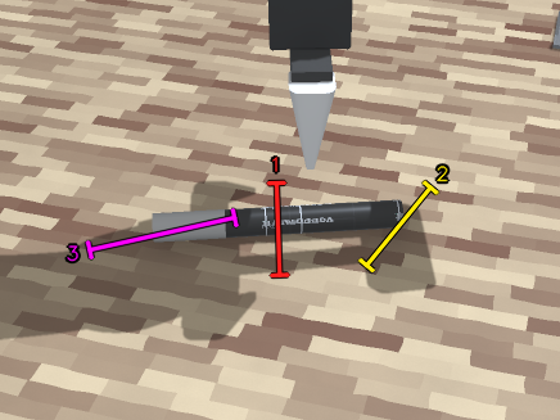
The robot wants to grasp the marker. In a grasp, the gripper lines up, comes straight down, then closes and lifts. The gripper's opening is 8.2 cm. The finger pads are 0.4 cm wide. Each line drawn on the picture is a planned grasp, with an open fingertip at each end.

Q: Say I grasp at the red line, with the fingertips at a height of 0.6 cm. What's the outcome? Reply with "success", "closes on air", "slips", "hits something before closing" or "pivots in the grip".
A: success
